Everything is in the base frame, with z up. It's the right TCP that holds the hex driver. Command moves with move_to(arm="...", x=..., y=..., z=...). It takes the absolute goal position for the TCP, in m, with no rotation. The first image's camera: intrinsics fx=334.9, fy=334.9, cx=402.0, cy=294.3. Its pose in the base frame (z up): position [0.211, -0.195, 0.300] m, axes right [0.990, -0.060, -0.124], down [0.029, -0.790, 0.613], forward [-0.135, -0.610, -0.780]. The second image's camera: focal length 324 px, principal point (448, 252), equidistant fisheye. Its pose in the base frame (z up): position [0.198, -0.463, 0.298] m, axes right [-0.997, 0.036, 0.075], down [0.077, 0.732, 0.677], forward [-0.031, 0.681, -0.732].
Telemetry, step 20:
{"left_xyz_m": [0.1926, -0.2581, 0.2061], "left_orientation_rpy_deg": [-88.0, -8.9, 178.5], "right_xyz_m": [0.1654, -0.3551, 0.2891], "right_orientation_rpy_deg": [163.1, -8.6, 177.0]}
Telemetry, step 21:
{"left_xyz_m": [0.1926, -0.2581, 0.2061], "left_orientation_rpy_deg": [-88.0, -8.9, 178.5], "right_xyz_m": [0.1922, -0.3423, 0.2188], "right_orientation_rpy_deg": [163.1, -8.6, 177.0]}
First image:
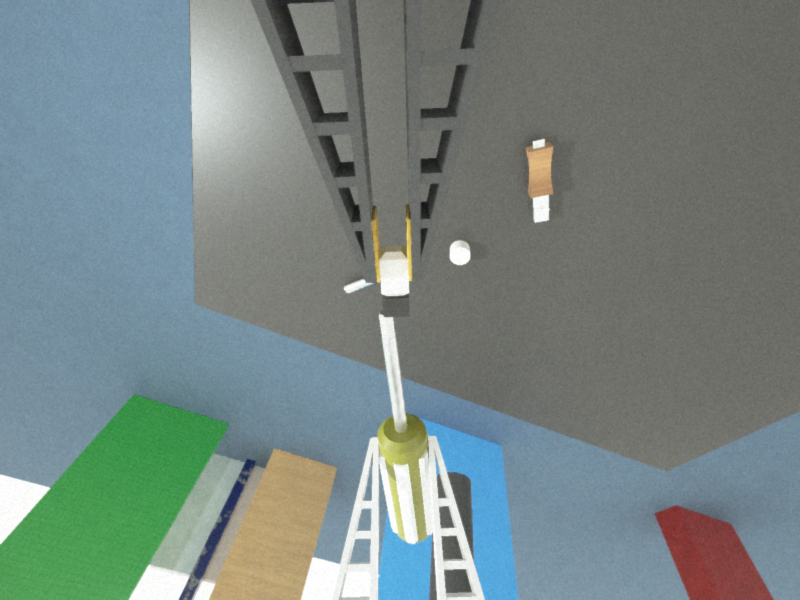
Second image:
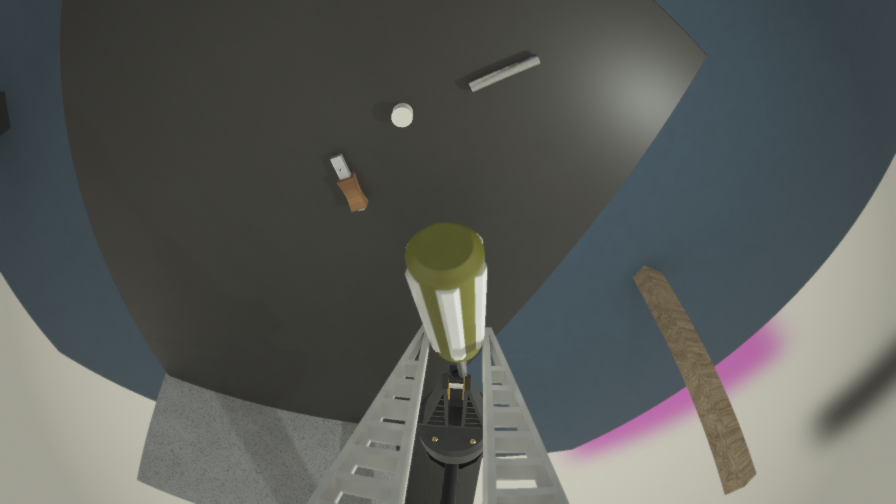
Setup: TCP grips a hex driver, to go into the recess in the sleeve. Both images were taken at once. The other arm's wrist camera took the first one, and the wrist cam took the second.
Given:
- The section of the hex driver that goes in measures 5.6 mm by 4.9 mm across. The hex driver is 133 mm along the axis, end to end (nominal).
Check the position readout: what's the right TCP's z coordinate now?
0.2188 m

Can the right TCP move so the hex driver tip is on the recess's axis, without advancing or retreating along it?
move_to(arm="right", x=0.1961, y=-0.3425, z=0.2178)

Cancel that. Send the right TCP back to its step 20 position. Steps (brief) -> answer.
Now at [0.1922, -0.3423, 0.2188]
Move by [-0.0268, -0.0128, 0.0703]
x: 0.1922 - 0.0268 = 0.1654
y: -0.3423 - 0.0128 = -0.3551
z: 0.2188 + 0.0703 = 0.2891
=> move_to(arm="right", x=0.1654, y=-0.3551, z=0.2891)
